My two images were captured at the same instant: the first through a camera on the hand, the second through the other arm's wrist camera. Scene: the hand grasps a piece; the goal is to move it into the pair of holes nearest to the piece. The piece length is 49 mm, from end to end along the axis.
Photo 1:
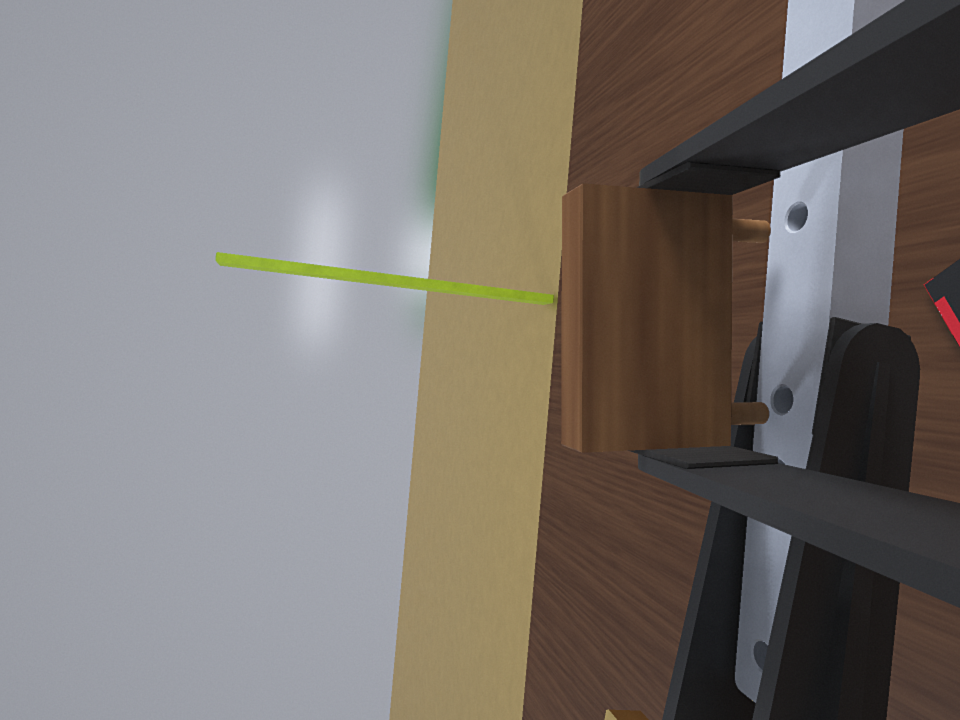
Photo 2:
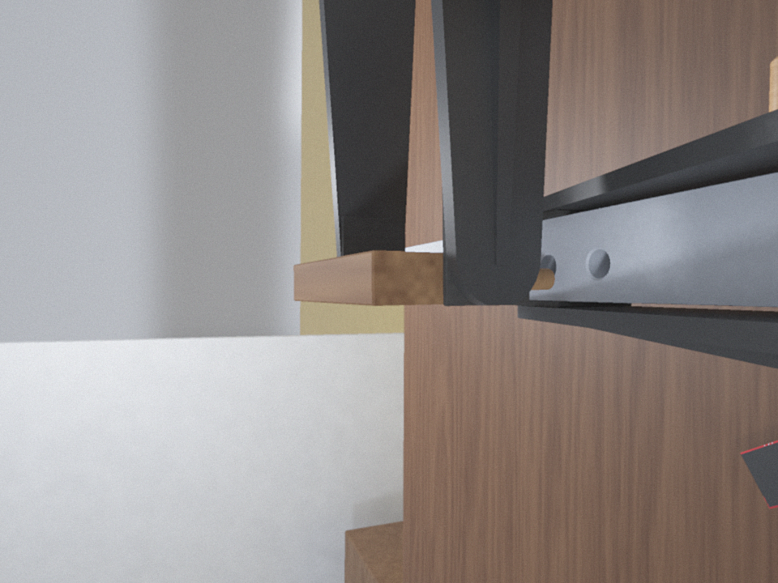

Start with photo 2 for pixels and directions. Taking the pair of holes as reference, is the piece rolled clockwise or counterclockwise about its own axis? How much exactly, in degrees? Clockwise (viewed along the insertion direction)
0°
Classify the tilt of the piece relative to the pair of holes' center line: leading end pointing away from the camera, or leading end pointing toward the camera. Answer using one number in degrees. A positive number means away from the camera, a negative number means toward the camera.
5
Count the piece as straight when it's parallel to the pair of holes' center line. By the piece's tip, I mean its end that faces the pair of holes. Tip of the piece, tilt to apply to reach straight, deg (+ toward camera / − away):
5°
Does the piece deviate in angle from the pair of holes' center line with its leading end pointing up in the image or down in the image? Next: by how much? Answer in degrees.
0°
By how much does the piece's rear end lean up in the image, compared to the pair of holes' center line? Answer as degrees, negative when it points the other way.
0
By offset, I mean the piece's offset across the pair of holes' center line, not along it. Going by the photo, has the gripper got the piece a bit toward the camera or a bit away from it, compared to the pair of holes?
A bit toward the camera, 3.7 mm.
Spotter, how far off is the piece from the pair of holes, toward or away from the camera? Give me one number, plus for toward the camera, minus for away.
+3.7 mm
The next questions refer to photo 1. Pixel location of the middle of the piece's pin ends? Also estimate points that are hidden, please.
(764,322)
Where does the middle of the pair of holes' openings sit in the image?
(788,308)
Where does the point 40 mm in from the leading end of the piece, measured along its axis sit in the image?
(609,320)
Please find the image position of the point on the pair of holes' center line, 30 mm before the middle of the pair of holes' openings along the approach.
(675,294)
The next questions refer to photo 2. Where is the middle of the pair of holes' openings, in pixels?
(498,270)
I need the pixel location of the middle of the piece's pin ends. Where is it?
(493,280)
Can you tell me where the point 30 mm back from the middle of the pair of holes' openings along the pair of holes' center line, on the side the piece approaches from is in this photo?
(402,270)
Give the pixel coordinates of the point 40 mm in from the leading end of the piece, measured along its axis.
(361,281)
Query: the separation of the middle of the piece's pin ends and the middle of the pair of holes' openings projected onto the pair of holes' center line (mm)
3.9 mm
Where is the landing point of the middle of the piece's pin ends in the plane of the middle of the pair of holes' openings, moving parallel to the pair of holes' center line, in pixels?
(505,280)
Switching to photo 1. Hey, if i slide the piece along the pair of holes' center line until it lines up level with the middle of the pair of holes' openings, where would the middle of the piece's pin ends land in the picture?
(778,324)
